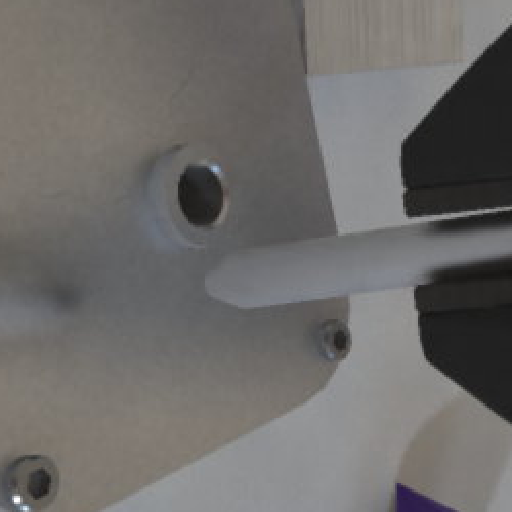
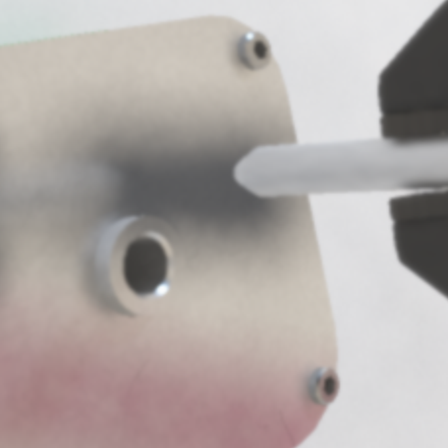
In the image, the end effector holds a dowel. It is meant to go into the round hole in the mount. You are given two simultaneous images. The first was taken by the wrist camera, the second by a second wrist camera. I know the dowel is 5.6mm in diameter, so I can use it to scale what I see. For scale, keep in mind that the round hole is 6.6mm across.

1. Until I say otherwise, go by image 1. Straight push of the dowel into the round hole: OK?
Not yet. Tilt the dowel's tail end 7° closer to the camera, pivoting on its tip. Move the dowel 0.0089 m up in the image and 0.0082 m farther from the camera. Then slide it straight in.
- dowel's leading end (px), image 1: (213, 283)
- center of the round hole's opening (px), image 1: (204, 194)
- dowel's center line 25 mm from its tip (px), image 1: (446, 250)
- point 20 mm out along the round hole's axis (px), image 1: (358, 173)
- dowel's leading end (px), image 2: (243, 172)
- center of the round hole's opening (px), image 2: (149, 265)
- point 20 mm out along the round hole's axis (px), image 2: (289, 256)
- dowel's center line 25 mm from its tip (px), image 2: (408, 162)
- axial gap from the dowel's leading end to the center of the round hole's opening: 0.0077 m
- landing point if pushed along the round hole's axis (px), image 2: (193, 178)
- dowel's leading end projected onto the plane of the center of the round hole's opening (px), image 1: (154, 289)
